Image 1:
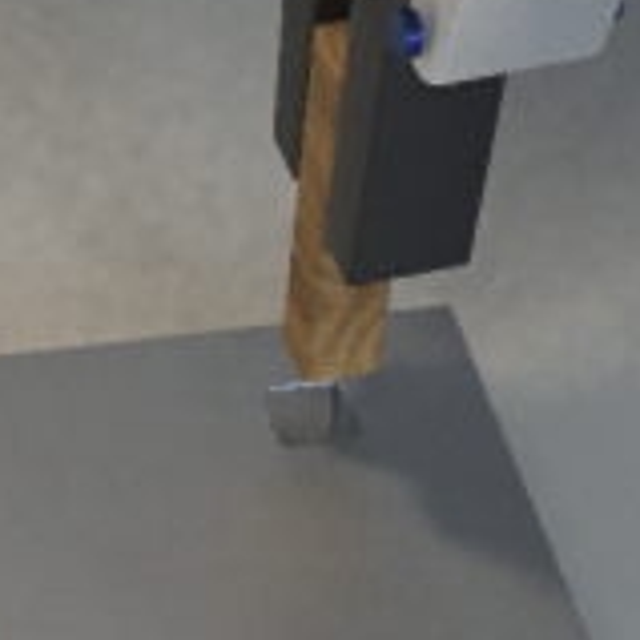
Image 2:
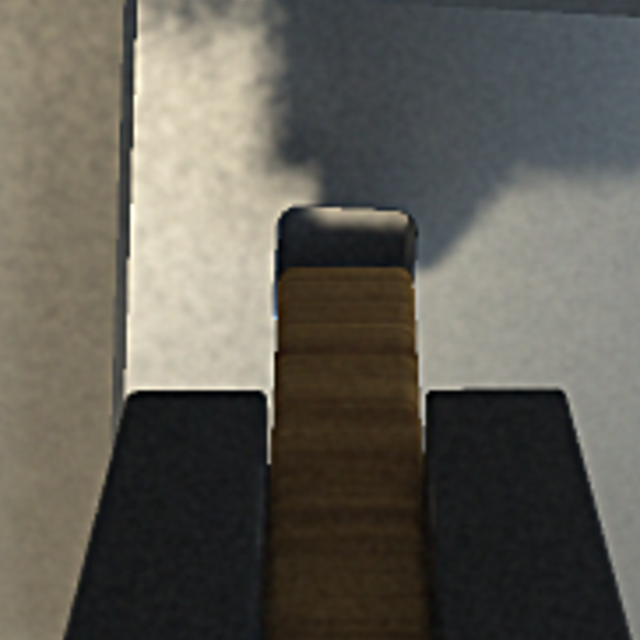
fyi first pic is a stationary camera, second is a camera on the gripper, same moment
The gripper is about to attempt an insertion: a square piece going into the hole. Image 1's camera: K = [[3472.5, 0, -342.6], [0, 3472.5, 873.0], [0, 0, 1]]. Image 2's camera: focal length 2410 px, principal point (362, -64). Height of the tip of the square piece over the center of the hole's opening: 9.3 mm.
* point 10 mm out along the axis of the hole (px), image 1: (323, 346)
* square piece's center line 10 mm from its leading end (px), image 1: (339, 280)
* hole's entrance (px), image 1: (310, 414)
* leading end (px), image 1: (330, 350)
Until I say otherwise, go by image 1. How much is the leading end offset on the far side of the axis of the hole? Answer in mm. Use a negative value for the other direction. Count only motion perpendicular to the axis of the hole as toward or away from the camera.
0
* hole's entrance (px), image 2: (344, 270)
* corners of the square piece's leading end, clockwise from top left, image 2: (278, 267), (413, 266), (412, 382), (279, 382)
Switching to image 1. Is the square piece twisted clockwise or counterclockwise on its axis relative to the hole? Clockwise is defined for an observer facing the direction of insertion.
counterclockwise
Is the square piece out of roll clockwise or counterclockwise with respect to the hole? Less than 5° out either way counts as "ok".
ok
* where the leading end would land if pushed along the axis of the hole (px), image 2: (345, 258)
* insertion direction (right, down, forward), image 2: [-0.01, -0.34, 0.94]
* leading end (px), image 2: (346, 325)
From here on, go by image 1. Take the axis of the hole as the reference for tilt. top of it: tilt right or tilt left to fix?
right
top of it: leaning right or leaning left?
left
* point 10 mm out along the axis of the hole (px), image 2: (344, 343)
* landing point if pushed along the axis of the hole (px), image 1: (319, 413)
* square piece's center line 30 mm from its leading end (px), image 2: (347, 628)
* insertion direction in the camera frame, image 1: [0.01, 0.62, 0.78]
